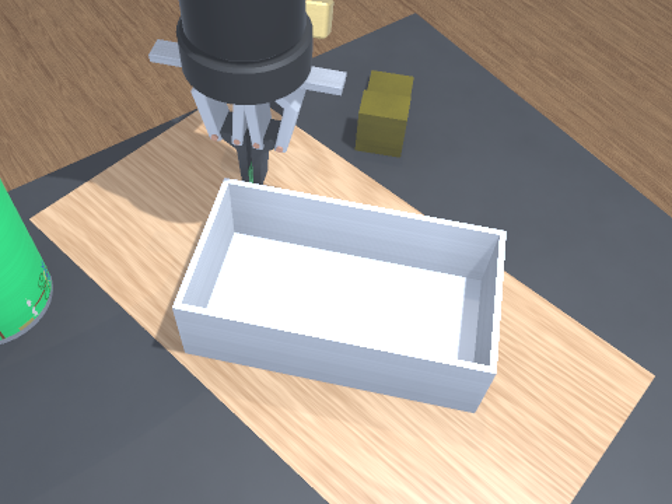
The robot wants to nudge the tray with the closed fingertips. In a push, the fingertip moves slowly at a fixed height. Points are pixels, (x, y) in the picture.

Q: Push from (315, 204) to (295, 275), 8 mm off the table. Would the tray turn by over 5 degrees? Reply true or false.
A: true
